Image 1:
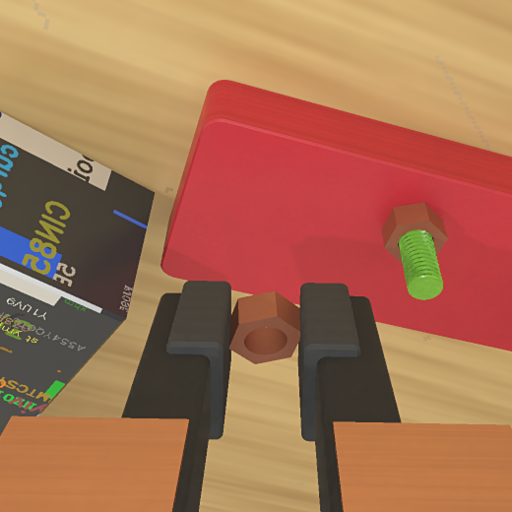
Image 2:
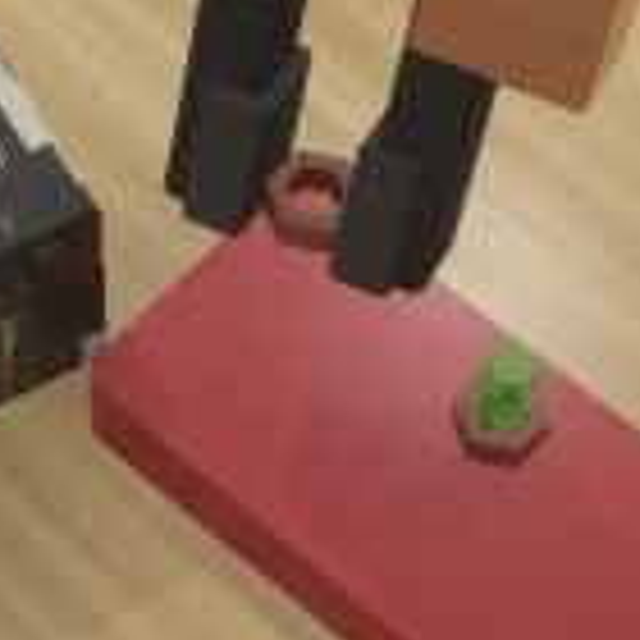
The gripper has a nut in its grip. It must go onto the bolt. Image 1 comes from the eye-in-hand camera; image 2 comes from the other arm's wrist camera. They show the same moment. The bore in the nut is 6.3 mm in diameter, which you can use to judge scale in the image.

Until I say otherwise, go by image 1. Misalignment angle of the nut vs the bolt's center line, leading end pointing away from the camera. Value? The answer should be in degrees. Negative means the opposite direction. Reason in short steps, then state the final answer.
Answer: Leading end at (263, 313)
10 mm back along its center line: (267, 369)
If it were straight, that would be at (262, 369)
The difference has a component of 0.6 px further from the camera
At about 4.51 px/mm, that's 0.6 / 4.51 = 0.1 mm
Its tail end leans asin(0.1 / 10) = 1° that way, so its leading end points nearer to the camera
Answer: -1

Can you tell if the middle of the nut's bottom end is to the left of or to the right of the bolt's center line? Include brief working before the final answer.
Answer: Leading end at (263, 313), bolt at (425, 288)
Gap along the axis ≈ 8.4 mm
Pushed straight on, it lands at (265, 273)
Its miss has a component of 158.4 px to the left
Scale that way ≈ 6.2 px/mm
Offset = 158.4 / 6.2 = 25.5 mm
Answer: left

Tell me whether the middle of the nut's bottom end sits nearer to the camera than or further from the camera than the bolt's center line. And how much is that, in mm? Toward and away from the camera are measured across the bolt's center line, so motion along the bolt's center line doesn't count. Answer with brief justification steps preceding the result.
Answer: Image 1: leading end at (263, 313), bolt at (425, 288)
Image 2: leading end at (310, 214), bolt at (512, 362)
Let g be the gap along the axis, d the offset away from image 1's camera, and s the offset to the right in image 1
s ≈ -25.5 mm
In image 1 it looks -0.4 mm out along the axis: 0.75 g + 0.66 d + 0.09 s = -0.4
In image 2 it looks 11.4 mm out along the axis: 0.51 g - 0.86 d - 0.06 s = 11.4
Solving: g = 8.3 mm, d = -6.6 mm
Answer: 6.6 mm nearer

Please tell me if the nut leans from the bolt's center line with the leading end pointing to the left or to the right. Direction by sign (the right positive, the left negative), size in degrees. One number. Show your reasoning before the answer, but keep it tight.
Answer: Leading end at (263, 313)
10 mm back along its center line: (267, 369)
If it were straight, that would be at (262, 369)
The difference has a component of 5.5 px to the right
At about 7.11 px/mm, that's 5.5 / 7.11 = 0.8 mm
Its tail end leans asin(0.8 / 10) = 5° that way, so its leading end points to the left
Answer: -5
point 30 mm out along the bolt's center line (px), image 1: (462, 462)
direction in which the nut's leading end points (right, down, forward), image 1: [-0.07, -0.60, 0.80]
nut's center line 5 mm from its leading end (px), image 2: (315, 190)
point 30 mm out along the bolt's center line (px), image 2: (544, 214)
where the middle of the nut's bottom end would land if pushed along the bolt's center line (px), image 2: (307, 254)

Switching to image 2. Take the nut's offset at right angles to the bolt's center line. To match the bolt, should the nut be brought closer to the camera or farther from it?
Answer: Closer

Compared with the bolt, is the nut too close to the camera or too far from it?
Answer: Too far
